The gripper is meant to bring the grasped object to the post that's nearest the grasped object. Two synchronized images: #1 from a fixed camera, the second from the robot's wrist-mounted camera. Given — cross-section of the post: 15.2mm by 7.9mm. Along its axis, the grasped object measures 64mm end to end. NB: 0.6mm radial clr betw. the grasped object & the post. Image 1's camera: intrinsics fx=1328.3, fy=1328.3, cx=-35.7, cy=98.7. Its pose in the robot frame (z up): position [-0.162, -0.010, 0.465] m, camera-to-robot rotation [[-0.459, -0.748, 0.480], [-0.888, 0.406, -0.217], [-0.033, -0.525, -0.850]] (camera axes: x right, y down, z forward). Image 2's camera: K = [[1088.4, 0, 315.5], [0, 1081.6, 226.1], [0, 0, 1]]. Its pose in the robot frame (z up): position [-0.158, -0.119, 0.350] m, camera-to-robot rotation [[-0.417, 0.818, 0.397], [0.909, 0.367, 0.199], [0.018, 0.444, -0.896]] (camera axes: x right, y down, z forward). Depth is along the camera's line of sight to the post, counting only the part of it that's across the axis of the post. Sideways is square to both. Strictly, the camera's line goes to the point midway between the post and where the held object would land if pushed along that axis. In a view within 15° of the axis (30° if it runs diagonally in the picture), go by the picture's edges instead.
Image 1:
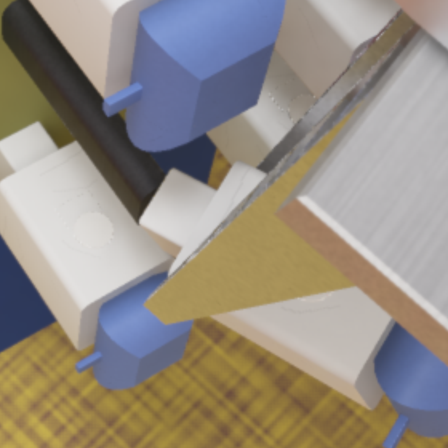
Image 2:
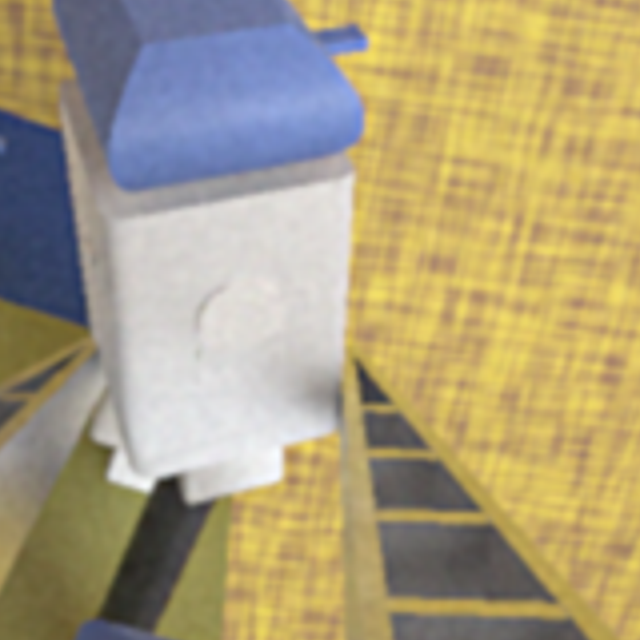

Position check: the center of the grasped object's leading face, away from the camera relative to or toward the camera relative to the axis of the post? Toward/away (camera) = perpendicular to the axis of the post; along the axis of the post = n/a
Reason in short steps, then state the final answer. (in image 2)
Image 2: leading end at (214, 435), post at (207, 438)
Image 1: leading end at (167, 209), post at (155, 204)
Let g be the gap along the axis, d the offset away from image 2's camera, and s the offset to the right in image 2
s ≈ 0.7 mm
In image 2 it looks 0.7 mm out along the axis: 0.81 g + 0.59 d = 0.7
In image 1 it looks 1.4 mm across the axis (right is positive): -0.51 d - 0.86 s = 1.4
Solving: g = 3.7 mm, d = -3.9 mm
Answer: Toward
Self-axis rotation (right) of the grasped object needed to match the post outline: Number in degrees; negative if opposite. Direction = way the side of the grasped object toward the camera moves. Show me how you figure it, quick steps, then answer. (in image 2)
Across its leading end, its midline runs from (167, 447) to (259, 424)
Matched to the post, that would run from (166, 434) to (261, 437)
So it's rolled about 21° right
Answer: -21
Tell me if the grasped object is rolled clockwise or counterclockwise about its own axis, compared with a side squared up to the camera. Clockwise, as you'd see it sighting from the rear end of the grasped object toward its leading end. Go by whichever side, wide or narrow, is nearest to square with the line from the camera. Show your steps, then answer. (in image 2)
Across its leading end, its midline runs from (167, 447) to (259, 424)
Square to the camera, that would run from (166, 439) to (261, 432)
So it's rolled about 13° counterclockwise
Answer: Counterclockwise
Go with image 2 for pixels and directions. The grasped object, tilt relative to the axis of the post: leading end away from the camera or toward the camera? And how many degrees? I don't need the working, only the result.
Away, 16°
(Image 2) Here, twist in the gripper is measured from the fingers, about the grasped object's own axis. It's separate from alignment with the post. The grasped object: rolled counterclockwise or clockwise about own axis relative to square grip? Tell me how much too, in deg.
Counterclockwise, 21°
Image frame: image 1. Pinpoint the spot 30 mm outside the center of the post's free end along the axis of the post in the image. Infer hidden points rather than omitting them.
(245, 326)
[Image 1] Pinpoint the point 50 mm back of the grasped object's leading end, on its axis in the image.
(404, 338)
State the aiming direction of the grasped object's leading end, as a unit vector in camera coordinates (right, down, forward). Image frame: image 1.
[-0.75, -0.41, 0.52]
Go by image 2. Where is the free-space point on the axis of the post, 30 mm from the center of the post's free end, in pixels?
(286, 260)
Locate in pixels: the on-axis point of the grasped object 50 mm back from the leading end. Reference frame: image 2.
(198, 117)
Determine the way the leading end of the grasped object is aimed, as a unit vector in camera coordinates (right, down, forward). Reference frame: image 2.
[-0.02, 0.79, 0.61]
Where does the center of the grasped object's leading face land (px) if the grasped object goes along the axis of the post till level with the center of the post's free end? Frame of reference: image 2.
(205, 456)
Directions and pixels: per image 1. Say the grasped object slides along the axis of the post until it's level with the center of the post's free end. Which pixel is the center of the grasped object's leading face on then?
(157, 195)
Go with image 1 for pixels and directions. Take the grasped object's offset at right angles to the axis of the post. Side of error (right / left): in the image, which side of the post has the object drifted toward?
Right
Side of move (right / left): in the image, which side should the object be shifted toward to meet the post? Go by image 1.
Left
